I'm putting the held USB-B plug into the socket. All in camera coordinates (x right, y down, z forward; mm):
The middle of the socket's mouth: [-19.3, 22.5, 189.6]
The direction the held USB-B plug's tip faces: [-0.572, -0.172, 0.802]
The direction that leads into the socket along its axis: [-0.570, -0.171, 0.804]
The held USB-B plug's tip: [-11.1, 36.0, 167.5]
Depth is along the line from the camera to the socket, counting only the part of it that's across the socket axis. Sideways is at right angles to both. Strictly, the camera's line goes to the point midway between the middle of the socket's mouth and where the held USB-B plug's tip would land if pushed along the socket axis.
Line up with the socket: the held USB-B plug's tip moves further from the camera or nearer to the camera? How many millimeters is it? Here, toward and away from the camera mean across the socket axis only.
0 mm

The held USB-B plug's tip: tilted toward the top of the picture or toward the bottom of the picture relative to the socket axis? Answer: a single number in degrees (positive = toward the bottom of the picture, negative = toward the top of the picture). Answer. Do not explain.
0

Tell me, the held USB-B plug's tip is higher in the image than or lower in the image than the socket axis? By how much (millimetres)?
lower, 11 mm
